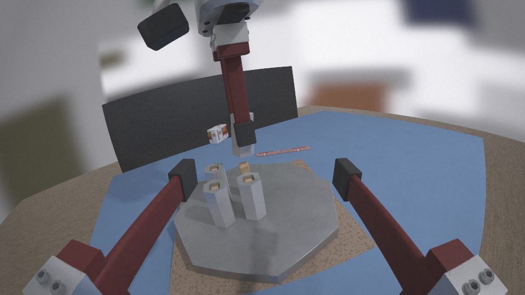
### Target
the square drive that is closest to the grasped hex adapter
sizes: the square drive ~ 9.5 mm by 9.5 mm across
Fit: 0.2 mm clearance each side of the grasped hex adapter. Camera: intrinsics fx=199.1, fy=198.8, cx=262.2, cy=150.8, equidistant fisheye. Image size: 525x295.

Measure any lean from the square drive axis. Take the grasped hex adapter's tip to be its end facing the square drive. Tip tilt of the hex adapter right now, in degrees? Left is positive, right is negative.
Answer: +8°

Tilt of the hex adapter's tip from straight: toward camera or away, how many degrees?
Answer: Toward, 6°

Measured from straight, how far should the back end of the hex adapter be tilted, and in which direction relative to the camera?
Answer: 6°, toward the camera

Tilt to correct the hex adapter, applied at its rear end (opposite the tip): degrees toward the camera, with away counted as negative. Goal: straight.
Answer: 6°

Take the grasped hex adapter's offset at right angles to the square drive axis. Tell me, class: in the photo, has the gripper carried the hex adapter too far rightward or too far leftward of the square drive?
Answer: It has carried it too far rightward.

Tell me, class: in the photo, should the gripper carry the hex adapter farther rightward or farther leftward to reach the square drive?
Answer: It should carry it farther leftward.

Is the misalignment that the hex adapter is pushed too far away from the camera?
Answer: Yes

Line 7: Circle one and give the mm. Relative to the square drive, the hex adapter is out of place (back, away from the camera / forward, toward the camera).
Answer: Back, away from the camera, 4.4 mm

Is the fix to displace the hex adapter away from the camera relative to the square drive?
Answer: No

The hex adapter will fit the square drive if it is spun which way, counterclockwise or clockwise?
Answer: counterclockwise

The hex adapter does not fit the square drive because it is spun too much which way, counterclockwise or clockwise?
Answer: clockwise
